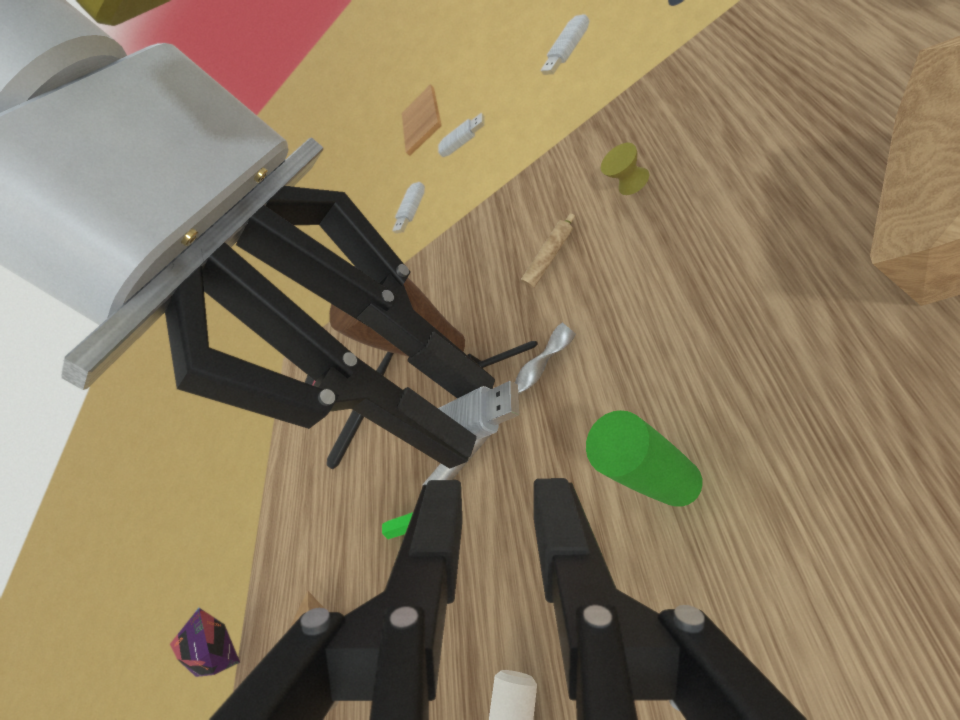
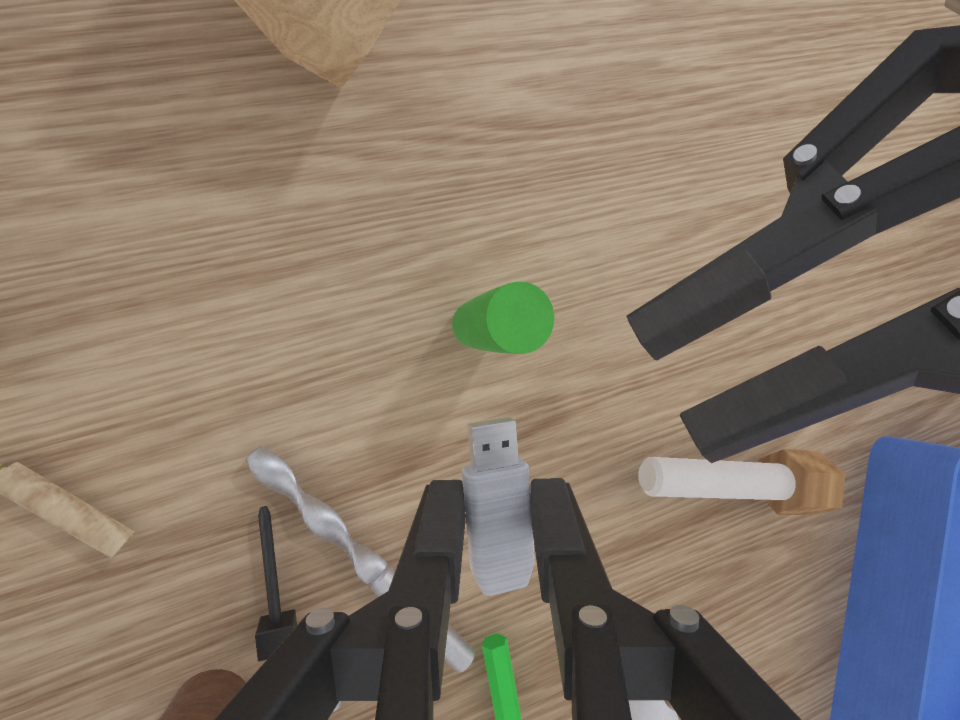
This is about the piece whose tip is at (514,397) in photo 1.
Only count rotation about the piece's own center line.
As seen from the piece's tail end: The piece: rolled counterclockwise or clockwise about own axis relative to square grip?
Clockwise
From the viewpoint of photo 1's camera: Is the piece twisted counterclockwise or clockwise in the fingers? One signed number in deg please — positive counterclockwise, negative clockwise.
18
